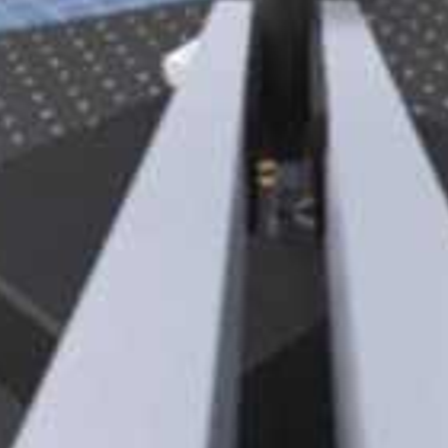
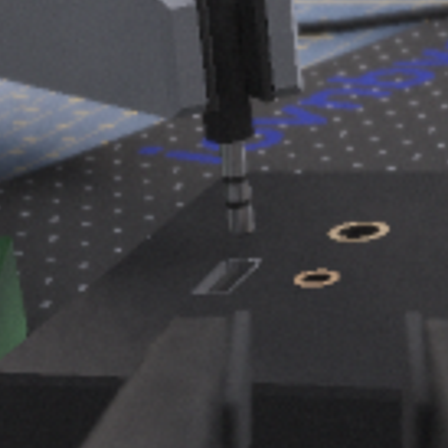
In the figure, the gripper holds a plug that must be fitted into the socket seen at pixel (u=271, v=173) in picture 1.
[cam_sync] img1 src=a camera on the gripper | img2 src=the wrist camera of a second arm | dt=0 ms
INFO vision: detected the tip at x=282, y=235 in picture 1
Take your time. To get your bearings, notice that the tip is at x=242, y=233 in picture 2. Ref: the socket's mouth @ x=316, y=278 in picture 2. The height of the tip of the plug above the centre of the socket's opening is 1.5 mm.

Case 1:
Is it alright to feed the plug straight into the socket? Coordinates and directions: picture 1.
No. Shift the plug 1.8 mm left and 19.8 mm away from the camera. Then slide it straight in.
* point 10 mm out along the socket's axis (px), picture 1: x=271, y=119
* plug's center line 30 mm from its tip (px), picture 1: x=286, y=50
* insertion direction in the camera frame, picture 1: [-0.01, 0.93, 0.36]
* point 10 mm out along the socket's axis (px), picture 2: x=308, y=205
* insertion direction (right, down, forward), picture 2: [0.10, 0.93, 0.34]
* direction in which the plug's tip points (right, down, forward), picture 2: [0.11, 0.93, 0.34]
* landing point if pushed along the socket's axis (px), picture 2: x=243, y=243
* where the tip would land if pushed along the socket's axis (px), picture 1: x=282, y=244
